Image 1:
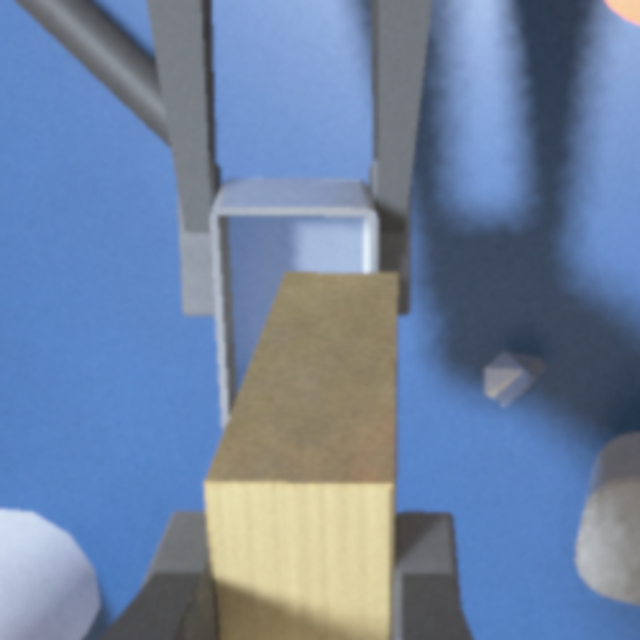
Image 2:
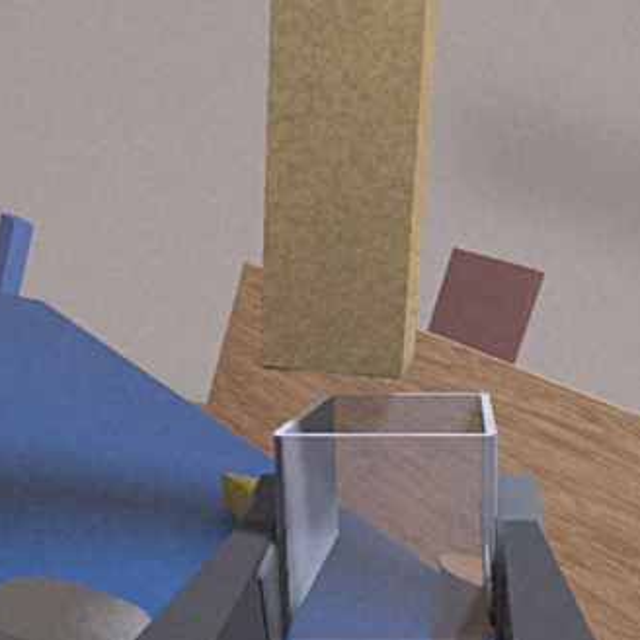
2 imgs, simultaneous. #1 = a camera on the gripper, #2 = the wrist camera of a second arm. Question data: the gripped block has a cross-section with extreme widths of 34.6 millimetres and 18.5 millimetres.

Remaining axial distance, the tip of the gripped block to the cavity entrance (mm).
6.6 mm
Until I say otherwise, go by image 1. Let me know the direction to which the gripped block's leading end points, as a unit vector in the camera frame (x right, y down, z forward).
[-0.01, -0.45, 0.90]
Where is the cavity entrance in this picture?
[297, 335]
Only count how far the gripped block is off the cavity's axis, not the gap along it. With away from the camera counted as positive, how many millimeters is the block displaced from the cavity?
4.5 mm
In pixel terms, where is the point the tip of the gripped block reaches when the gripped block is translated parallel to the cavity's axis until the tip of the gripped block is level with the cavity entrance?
[342, 359]
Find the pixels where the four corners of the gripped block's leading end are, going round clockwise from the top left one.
[288, 273], [395, 274], [394, 462], [296, 461]
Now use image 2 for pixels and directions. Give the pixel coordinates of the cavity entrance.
[397, 410]
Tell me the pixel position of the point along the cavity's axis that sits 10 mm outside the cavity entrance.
[396, 342]
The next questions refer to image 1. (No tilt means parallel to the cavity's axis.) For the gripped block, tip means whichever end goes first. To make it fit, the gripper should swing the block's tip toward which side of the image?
Left
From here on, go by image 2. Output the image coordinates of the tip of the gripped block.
[347, 363]
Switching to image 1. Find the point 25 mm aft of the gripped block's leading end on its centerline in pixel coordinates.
[335, 426]
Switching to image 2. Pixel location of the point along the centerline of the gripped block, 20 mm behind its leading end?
[354, 225]
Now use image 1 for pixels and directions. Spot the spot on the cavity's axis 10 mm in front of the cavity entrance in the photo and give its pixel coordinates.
[296, 354]
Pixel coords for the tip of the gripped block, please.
[343, 371]
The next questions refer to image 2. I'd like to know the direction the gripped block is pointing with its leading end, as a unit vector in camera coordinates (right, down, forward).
[-0.08, 0.98, 0.20]
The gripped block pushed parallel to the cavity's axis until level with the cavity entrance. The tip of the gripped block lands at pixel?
[348, 406]
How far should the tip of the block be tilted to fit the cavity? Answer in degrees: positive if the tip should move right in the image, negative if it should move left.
+5°
